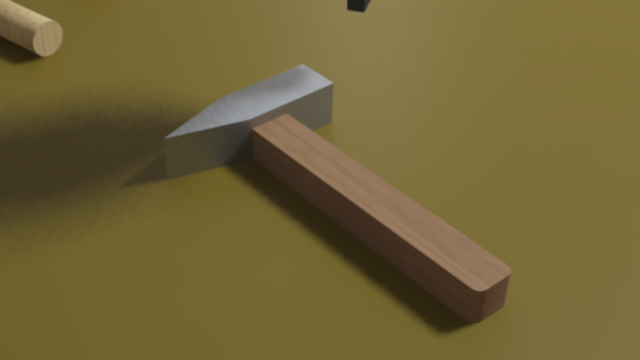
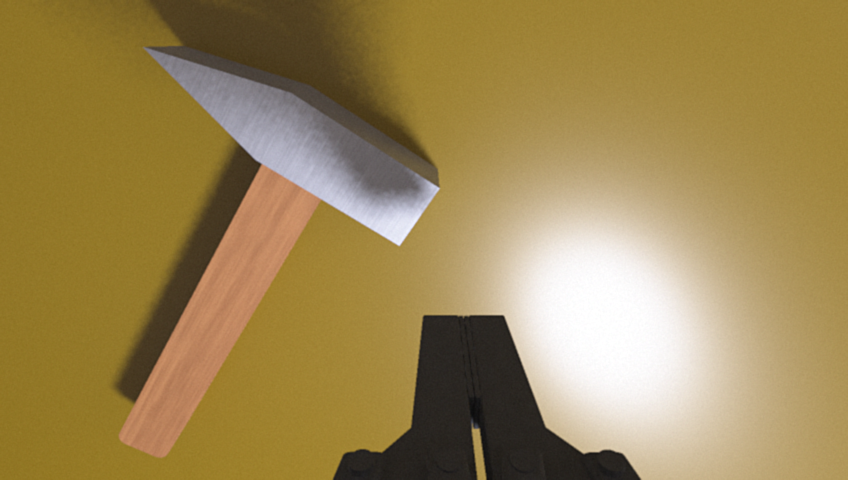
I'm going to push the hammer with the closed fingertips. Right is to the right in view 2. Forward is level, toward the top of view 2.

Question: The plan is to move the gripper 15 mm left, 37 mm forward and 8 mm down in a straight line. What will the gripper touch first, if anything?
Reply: Nothing
